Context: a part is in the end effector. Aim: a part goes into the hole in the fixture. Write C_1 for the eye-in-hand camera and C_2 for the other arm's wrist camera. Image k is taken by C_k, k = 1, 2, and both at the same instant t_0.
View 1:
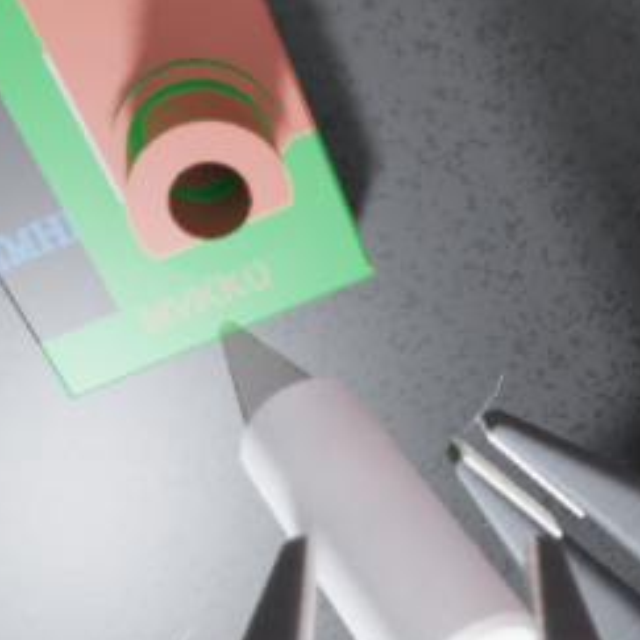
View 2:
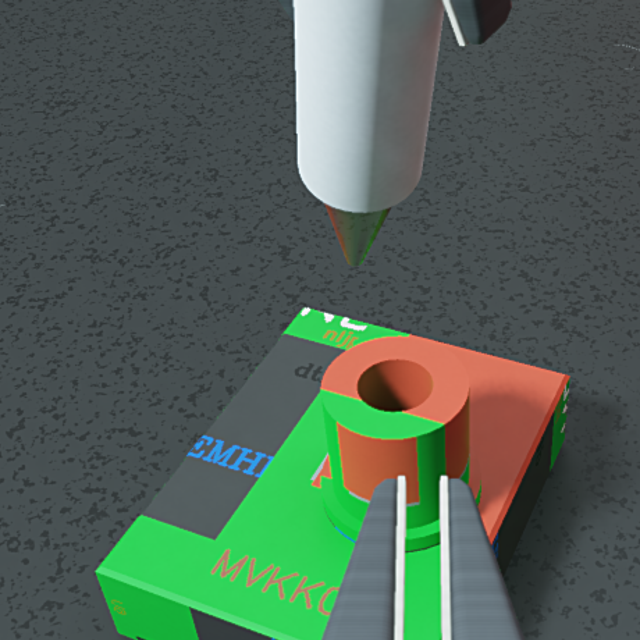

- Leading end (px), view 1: (226, 328)
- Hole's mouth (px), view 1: (210, 201)
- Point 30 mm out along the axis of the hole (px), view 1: (227, 294)
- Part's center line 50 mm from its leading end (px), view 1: (432, 613)
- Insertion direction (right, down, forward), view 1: [-0.22, -0.50, 0.84]
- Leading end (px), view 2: (354, 259)
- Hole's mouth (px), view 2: (394, 385)
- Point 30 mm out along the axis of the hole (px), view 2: (384, 227)
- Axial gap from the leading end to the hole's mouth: 28 mm
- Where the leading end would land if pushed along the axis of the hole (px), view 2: (367, 404)
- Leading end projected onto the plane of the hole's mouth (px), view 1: (211, 239)

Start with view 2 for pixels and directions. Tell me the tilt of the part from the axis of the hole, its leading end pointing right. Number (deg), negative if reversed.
-5.0

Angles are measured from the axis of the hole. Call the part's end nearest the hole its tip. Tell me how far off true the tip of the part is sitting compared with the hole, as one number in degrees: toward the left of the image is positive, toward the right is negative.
5.0°

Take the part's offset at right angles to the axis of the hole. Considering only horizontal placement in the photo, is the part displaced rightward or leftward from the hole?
It's displaced leftward.

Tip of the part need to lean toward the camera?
Yes

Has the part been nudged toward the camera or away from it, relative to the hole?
Toward it

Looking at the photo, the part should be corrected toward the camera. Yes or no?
No

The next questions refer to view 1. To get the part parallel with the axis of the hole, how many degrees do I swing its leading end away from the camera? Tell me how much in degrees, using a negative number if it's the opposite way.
11.6
